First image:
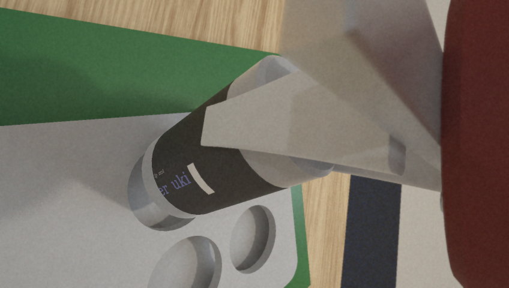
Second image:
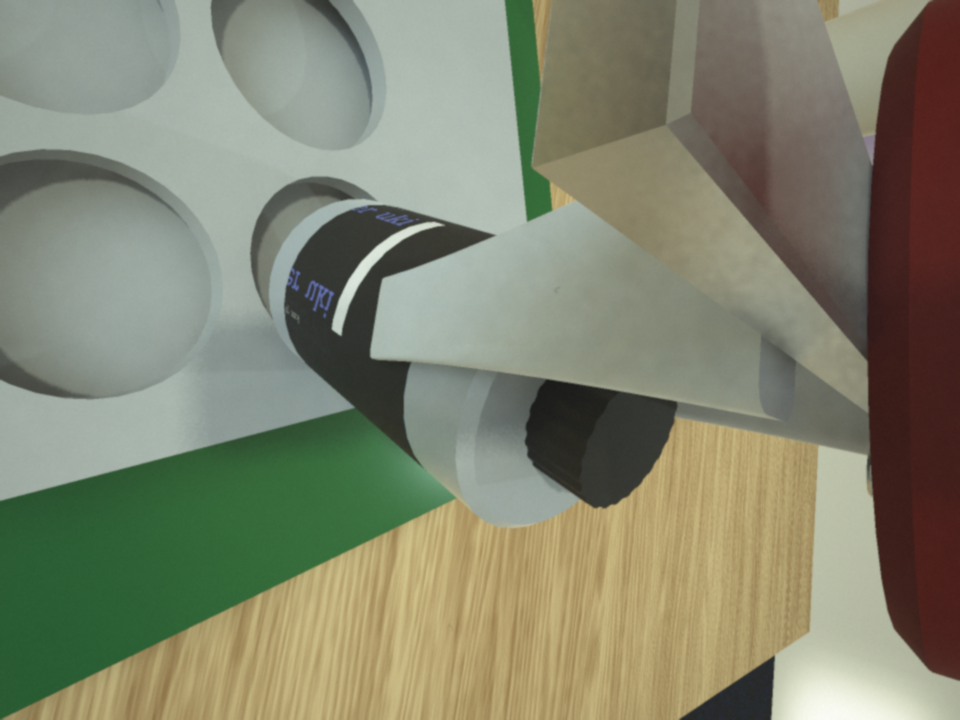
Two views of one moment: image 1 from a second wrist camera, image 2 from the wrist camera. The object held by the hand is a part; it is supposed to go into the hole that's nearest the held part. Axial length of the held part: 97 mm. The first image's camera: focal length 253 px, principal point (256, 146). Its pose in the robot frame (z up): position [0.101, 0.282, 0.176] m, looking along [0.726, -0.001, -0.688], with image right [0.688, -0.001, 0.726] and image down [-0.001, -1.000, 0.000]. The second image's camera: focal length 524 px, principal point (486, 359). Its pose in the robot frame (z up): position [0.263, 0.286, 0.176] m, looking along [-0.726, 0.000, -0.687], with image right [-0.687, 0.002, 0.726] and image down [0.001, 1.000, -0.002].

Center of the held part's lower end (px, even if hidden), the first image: (183, 174)
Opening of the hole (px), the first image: (174, 185)
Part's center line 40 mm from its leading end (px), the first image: (228, 151)
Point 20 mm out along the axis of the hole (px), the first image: (192, 189)
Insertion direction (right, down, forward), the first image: [-0.73, 0.00, 0.69]
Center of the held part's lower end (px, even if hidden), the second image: (355, 288)
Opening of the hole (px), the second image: (340, 267)
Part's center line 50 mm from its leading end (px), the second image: (459, 345)
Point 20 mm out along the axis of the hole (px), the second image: (378, 258)
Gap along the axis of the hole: 0.95 cm
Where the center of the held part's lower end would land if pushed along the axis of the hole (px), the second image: (338, 291)
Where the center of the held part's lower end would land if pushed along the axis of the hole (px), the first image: (175, 173)
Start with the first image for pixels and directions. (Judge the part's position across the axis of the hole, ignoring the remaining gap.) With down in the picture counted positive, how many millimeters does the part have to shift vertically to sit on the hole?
7.3 mm
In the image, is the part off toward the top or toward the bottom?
Top
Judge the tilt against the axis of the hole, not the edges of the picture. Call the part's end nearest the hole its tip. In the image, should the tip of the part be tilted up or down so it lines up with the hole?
up
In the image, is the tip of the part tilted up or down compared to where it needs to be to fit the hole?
down
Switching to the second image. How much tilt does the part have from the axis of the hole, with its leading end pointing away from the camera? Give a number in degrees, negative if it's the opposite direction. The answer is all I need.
+9.7
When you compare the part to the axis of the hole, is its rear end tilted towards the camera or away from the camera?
Towards
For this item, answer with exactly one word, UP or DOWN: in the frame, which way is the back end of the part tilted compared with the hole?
DOWN
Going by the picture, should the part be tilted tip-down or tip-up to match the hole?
tip-down
